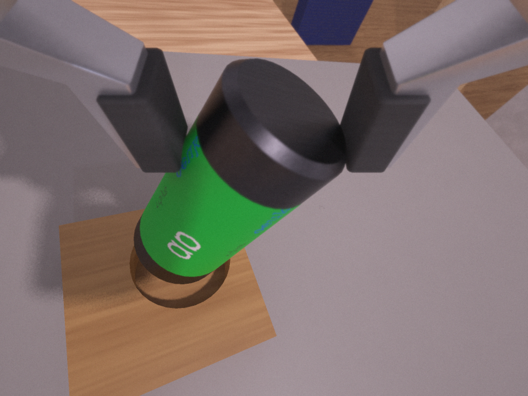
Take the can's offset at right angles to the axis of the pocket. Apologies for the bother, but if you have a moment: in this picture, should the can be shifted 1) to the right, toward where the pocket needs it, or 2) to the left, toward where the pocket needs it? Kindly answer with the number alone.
1
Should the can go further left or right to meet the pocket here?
right
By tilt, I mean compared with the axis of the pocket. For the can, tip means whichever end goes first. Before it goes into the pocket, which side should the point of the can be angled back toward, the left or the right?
It should be angled back toward the right.
